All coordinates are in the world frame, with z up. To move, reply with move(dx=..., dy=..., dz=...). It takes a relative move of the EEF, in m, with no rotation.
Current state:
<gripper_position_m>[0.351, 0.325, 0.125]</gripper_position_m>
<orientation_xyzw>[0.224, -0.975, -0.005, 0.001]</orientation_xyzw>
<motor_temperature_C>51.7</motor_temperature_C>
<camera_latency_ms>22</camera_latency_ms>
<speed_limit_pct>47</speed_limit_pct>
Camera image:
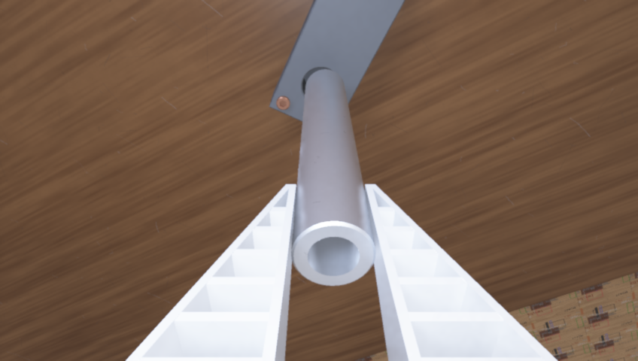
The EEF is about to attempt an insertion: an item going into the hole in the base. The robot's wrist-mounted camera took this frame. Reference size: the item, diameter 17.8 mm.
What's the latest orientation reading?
[0.224, -0.975, -0.005, 0.001]
